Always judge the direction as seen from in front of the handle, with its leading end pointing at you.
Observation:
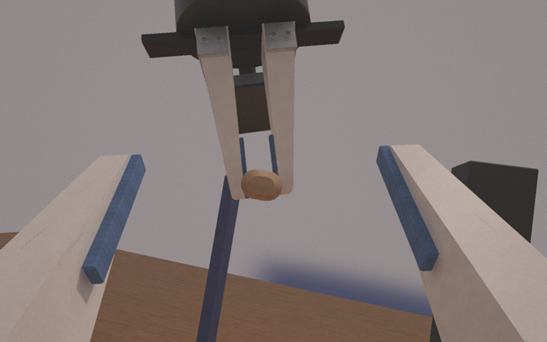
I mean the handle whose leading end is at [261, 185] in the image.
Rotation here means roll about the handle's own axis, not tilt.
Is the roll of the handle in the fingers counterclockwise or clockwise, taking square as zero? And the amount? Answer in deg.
Clockwise, 15 degrees

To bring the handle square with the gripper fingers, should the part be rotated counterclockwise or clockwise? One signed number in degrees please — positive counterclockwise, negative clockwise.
15
